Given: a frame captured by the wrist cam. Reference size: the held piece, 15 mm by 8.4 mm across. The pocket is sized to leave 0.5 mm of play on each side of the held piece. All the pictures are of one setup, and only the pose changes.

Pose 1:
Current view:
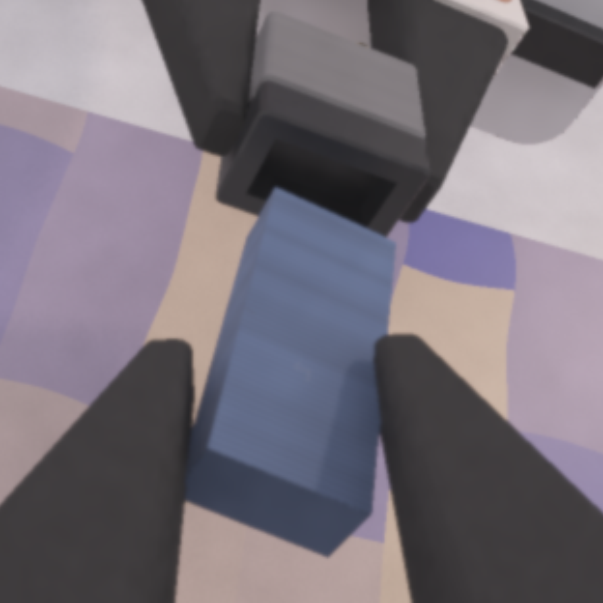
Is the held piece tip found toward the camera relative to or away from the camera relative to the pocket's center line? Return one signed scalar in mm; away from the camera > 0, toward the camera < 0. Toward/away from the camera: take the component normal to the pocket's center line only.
+0.1
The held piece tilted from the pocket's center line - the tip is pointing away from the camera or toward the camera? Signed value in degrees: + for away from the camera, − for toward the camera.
+2
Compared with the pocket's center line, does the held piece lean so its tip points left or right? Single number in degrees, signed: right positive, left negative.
+7
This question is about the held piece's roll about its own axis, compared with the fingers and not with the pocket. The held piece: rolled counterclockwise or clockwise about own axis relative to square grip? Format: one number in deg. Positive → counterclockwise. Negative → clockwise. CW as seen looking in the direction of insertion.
-24
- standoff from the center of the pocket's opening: 8.7 mm

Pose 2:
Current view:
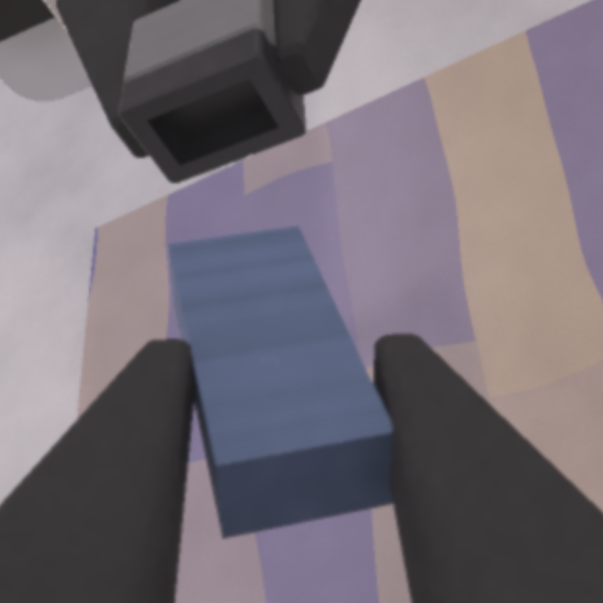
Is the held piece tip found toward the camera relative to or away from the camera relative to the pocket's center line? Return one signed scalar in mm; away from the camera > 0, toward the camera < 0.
-1.6
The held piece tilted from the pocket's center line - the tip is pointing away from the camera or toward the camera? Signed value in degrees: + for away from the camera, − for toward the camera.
+15
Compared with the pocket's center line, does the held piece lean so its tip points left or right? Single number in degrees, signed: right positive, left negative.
-10
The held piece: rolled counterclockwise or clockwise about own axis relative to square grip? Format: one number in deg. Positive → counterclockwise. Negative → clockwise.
+1
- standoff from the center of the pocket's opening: 27.9 mm

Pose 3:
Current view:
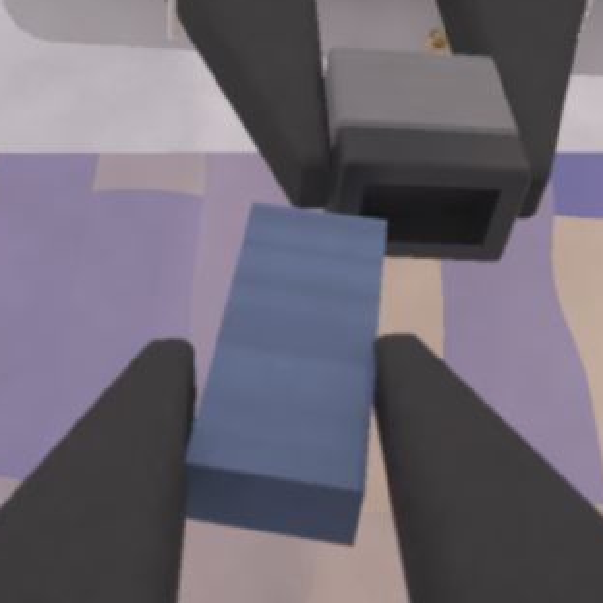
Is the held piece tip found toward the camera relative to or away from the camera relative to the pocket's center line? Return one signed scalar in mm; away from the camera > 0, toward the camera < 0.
-3.2
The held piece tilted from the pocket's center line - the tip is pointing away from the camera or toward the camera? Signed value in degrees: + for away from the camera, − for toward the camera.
+5
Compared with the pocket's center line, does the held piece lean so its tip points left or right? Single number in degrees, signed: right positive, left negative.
+9
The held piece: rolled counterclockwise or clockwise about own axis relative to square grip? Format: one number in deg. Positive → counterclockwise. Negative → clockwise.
-4
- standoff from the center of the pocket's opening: 4.5 mm

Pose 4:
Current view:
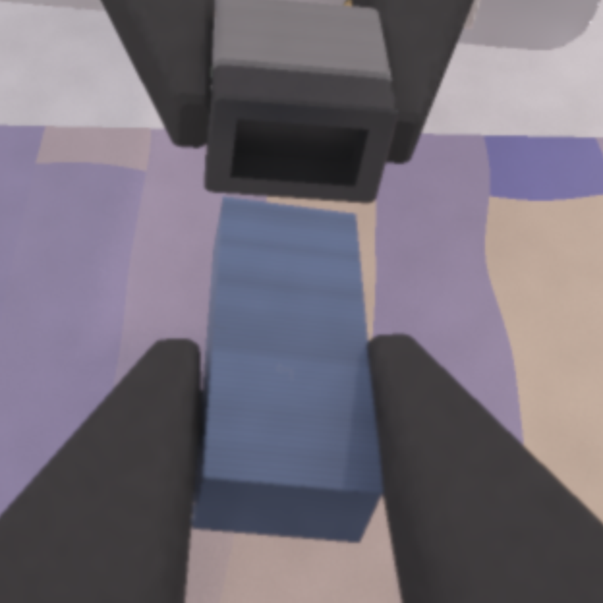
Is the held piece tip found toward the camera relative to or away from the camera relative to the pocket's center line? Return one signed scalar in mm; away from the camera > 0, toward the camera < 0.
+1.0
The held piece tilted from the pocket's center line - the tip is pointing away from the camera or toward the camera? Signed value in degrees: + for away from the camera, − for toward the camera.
+1
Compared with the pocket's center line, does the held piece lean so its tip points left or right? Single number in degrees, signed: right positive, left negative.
+1
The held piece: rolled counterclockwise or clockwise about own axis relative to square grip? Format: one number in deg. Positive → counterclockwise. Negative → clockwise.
-10
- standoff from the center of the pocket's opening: 12.2 mm

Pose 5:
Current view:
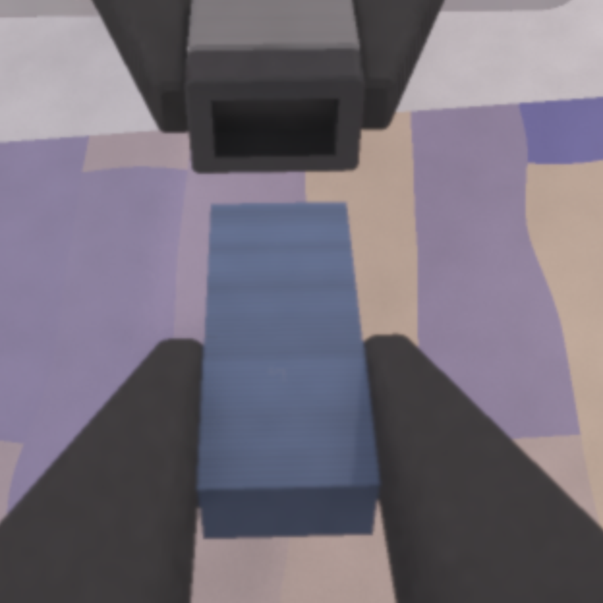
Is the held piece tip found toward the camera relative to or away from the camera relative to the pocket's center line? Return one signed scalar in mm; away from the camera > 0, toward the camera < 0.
0.0
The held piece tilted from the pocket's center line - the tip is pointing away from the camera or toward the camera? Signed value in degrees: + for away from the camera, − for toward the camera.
0
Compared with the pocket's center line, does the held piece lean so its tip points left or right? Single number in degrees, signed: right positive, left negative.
0
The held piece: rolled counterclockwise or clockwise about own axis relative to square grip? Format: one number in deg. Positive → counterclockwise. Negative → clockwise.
0
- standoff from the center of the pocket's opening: 18.2 mm

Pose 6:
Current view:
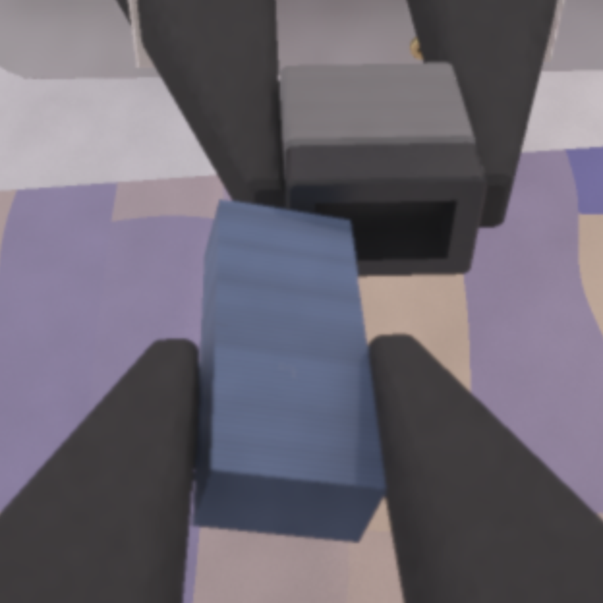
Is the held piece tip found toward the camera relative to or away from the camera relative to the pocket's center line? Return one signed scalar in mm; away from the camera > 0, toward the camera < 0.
-1.5
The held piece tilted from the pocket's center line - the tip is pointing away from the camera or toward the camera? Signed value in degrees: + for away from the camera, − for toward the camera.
+2
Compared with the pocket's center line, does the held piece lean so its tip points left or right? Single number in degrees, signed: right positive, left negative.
-1
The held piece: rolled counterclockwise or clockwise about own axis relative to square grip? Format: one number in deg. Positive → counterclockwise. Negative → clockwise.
-14
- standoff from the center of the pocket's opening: 0.7 mm
